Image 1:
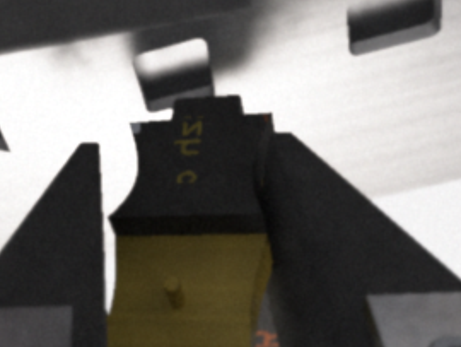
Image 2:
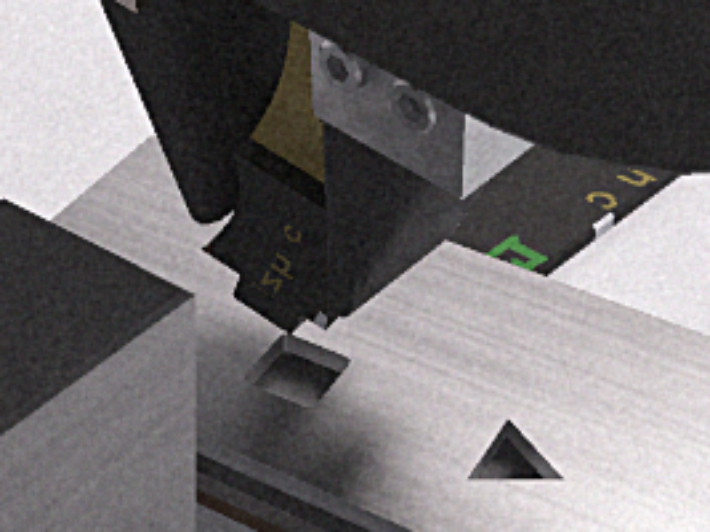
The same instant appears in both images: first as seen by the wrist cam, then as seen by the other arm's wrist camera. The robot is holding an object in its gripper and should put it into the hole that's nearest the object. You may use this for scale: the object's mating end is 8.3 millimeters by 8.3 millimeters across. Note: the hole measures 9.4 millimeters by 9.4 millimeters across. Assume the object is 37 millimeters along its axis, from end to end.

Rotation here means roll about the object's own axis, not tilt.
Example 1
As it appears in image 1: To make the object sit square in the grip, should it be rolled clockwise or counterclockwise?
clockwise
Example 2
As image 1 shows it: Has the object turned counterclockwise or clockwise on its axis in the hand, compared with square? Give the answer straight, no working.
counterclockwise
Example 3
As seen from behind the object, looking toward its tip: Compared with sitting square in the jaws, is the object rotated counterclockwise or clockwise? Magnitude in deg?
counterclockwise, 14 degrees
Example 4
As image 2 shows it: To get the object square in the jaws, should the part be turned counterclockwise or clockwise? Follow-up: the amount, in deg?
clockwise, 14 degrees
